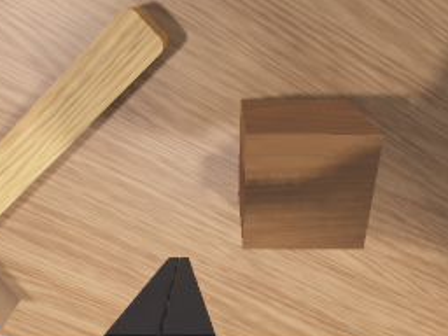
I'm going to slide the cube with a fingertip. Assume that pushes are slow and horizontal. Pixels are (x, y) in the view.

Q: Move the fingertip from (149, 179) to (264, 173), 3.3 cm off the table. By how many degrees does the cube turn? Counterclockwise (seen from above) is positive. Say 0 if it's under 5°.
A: 0
